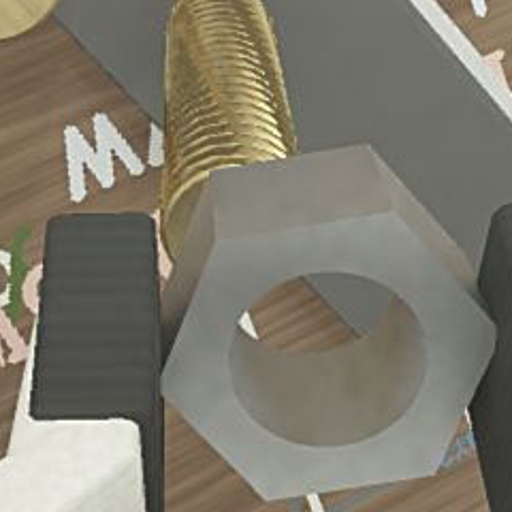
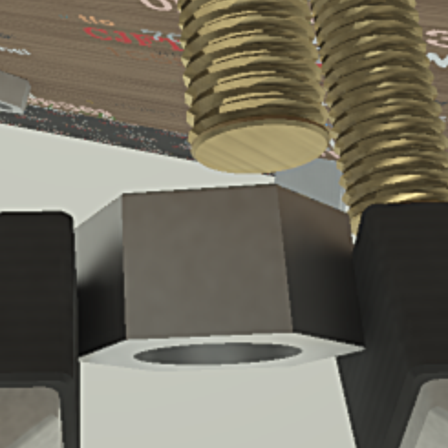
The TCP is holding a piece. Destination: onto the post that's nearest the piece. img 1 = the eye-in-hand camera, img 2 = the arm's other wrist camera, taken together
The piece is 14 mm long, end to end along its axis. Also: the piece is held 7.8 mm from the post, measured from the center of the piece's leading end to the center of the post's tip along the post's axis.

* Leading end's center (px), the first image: (309, 276)
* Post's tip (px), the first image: (236, 232)
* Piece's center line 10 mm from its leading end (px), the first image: (322, 336)
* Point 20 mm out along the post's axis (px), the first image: (247, 360)
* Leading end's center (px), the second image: (207, 220)
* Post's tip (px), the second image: (260, 150)
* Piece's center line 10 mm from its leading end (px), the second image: (214, 317)
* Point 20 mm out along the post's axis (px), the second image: (284, 337)
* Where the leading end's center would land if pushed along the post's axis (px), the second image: (200, 152)
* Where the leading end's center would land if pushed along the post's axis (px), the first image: (301, 232)
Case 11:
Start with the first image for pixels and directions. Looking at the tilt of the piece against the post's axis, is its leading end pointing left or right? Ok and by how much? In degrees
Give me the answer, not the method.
Left, 1°
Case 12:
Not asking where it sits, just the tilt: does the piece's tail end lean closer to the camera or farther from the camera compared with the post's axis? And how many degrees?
Closer, 4°
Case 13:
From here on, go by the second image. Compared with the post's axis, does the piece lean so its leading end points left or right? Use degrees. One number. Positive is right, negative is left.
1
